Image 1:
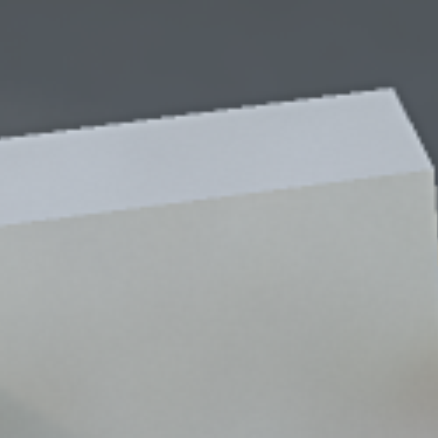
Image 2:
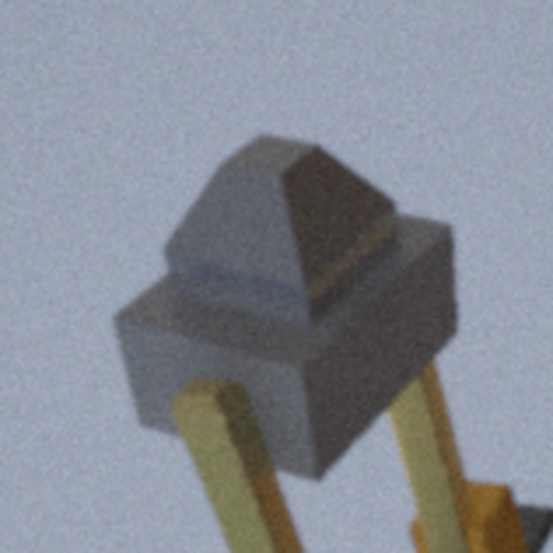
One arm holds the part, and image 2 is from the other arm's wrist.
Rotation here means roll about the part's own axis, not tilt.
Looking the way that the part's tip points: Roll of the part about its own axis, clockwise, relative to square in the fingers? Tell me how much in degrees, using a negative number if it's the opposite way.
-6
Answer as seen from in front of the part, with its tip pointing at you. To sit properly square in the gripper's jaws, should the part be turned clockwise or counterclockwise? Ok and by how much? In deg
6 deg counterclockwise
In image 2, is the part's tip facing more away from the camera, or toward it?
Toward
